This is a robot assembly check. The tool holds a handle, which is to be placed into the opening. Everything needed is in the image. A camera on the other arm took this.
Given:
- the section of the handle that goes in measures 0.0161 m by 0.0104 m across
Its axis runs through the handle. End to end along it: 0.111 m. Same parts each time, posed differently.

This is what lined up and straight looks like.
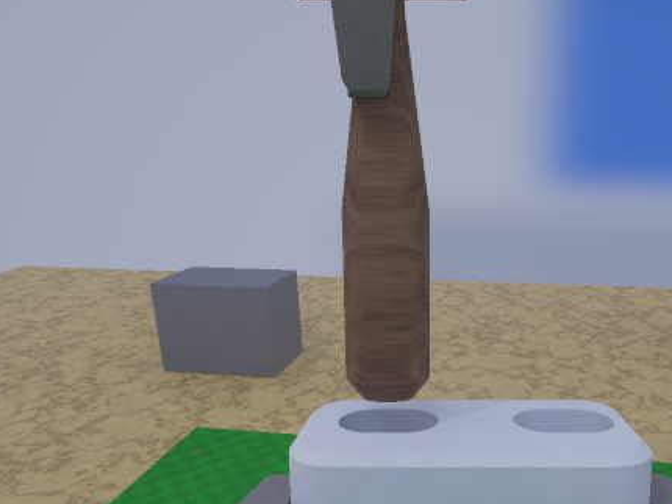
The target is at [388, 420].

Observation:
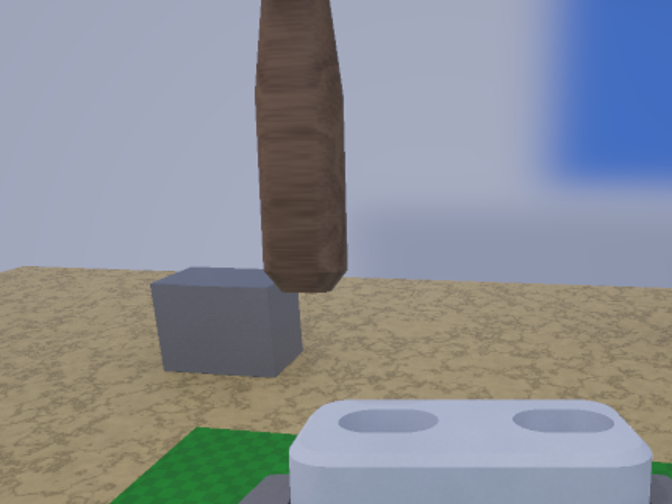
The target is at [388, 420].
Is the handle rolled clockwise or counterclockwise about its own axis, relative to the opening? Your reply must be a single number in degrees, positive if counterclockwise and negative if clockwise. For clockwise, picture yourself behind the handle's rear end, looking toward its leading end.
-10

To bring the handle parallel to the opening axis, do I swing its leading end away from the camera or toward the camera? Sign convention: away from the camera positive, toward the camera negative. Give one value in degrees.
0

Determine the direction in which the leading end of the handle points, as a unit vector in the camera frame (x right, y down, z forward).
[0.00, 0.99, 0.17]

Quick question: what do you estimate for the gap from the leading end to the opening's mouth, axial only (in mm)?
25.0 mm
